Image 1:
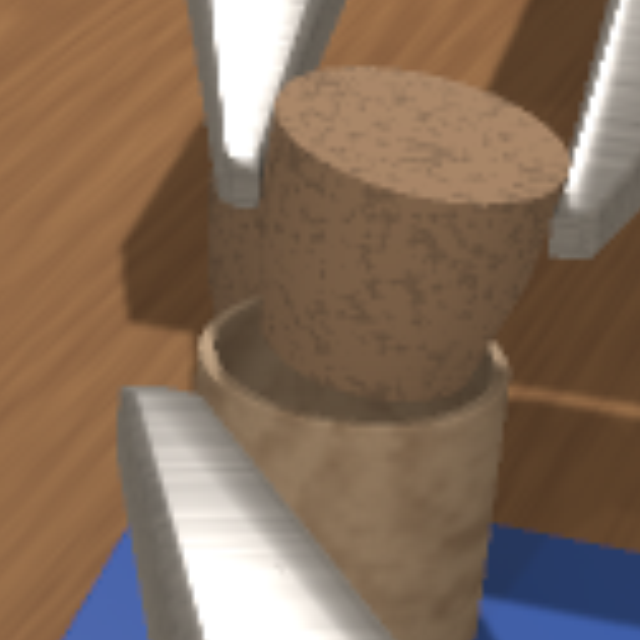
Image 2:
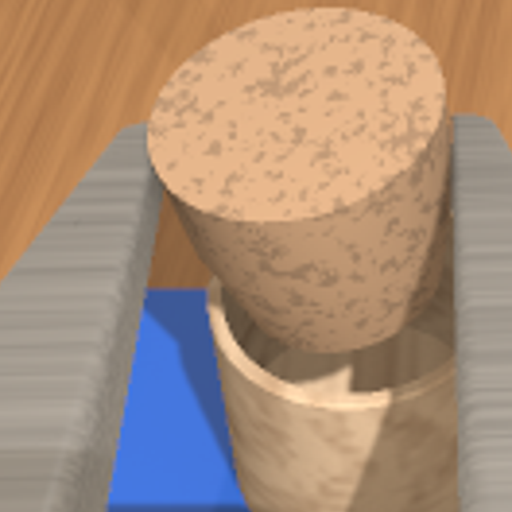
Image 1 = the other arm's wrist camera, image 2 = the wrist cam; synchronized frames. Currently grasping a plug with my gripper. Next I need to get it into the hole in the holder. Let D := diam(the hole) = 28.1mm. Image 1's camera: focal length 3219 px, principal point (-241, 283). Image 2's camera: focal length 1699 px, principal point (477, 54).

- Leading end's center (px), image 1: (366, 345)
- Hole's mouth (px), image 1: (353, 354)
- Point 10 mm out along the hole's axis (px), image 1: (363, 265)
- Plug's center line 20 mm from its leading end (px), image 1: (412, 169)
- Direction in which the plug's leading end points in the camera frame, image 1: [-0.13, 0.86, 0.48]
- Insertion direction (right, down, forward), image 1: [-0.01, 0.89, 0.45]
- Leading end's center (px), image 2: (342, 270)
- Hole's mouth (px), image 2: (355, 284)
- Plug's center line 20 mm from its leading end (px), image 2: (304, 137)
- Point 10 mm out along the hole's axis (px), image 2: (350, 221)
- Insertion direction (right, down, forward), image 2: [0.00, 0.74, 0.68]
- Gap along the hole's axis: 2 mm
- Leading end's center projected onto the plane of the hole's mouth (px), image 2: (343, 280)
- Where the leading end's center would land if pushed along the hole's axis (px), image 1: (365, 359)
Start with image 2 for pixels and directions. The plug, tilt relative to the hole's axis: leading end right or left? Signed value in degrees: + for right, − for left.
7
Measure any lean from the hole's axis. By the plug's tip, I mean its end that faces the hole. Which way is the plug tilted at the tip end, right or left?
Right
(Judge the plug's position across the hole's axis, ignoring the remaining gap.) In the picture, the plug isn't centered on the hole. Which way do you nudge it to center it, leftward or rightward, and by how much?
Rightward, 1 mm
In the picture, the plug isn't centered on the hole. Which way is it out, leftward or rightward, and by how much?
Leftward, 1 mm
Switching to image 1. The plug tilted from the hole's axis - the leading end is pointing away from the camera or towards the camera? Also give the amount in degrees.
Away, 1°
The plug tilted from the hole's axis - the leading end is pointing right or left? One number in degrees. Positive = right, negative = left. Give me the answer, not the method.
-7
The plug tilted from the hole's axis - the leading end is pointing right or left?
Left
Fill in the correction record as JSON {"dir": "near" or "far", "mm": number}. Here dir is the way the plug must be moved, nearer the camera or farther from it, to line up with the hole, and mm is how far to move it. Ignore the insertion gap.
{"dir": "far", "mm": 1}
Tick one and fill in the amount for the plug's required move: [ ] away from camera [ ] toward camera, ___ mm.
Away from camera, 1 mm
